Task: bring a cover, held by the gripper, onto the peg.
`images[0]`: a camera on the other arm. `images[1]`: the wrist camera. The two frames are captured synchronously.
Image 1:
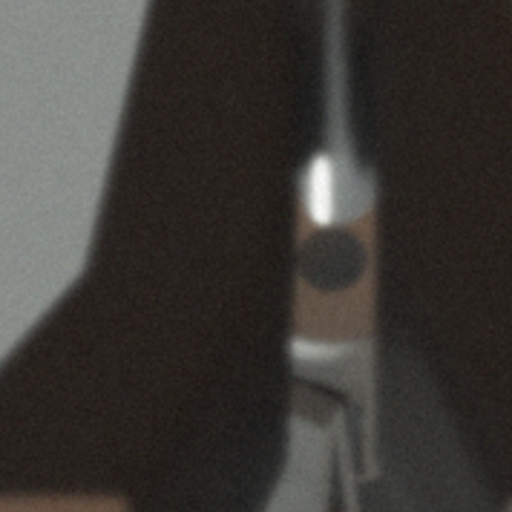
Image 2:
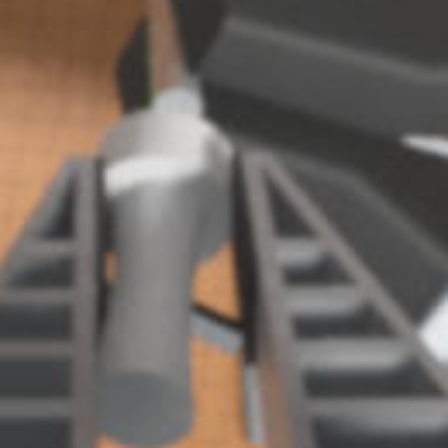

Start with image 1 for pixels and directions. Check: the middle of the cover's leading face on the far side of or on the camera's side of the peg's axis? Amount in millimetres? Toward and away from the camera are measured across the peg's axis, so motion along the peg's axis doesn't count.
3 mm to the far side

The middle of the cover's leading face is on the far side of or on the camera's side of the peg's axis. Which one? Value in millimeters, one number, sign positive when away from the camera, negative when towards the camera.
3

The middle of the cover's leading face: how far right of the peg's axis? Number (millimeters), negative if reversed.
-1

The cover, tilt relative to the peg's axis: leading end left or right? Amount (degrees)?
3° left

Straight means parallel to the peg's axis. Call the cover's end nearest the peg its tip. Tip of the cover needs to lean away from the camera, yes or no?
Yes
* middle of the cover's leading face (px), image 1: (331, 259)
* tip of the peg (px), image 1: (337, 193)
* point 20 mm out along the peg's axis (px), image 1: (339, 339)
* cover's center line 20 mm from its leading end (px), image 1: (346, 370)
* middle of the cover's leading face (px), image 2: (164, 165)
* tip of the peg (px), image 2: (177, 108)
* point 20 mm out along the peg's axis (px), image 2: (188, 227)
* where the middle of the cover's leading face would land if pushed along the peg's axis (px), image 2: (159, 96)
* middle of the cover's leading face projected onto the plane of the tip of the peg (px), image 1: (330, 165)

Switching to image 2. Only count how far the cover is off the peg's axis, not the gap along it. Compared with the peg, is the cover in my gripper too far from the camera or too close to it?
It's too close to the camera.

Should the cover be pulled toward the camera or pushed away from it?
pushed
